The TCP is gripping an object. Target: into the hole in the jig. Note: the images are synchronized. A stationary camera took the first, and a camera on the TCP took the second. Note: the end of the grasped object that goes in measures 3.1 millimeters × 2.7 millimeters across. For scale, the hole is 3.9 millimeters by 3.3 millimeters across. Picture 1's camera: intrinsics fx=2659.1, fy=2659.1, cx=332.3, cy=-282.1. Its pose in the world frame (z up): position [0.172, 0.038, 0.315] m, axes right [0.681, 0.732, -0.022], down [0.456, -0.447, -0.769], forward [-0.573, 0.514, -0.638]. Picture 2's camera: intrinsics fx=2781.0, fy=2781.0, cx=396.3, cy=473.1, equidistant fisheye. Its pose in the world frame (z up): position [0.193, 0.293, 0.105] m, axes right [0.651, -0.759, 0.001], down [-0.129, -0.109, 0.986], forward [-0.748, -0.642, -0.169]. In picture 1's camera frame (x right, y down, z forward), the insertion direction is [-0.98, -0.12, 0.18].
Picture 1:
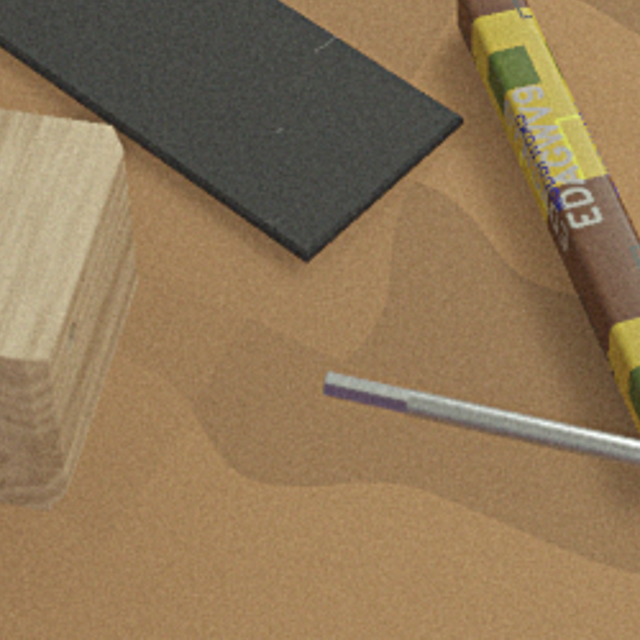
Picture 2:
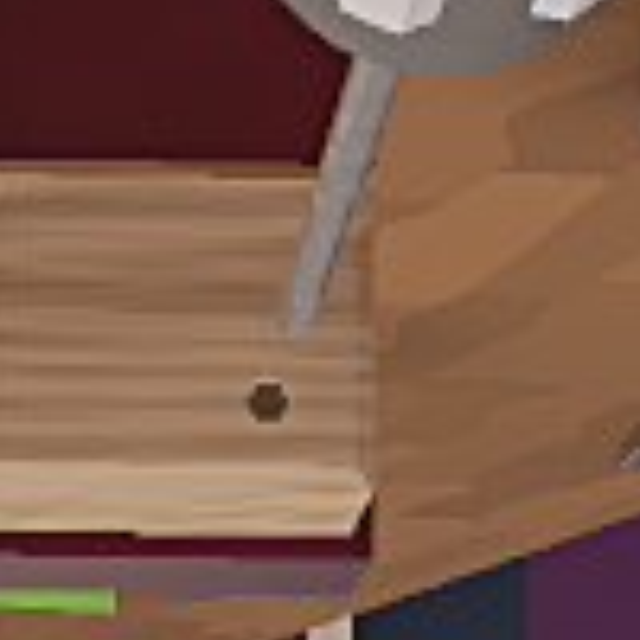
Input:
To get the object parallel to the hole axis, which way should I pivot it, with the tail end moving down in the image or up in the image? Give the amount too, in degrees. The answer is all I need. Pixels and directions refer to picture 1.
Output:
3 deg up
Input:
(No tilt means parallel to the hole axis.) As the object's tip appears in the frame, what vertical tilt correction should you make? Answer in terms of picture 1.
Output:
Tip tilted down
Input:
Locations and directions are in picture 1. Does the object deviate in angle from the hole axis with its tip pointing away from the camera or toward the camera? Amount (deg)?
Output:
2 deg toward
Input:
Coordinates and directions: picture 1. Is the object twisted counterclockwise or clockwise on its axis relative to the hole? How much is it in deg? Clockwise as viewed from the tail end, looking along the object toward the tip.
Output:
Can't tell exactly from this view: somewhere between 10 deg clockwise and 33 deg counterclockwise. I'd look again from closer, or from another side.
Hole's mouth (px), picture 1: [71, 337]
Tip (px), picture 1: [324, 383]
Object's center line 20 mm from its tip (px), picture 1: [492, 421]
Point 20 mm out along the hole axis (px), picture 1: [234, 364]
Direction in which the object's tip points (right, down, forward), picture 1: [-0.97, -0.18, 0.16]
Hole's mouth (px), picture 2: [267, 401]
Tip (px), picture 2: [294, 319]
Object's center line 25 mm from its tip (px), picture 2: [327, 219]
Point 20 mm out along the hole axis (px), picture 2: [281, 353]
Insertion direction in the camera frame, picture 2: [-0.10, 0.17, 0.98]
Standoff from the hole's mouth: 30.9 mm
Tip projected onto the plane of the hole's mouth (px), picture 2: [271, 397]
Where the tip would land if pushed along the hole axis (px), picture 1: [70, 341]
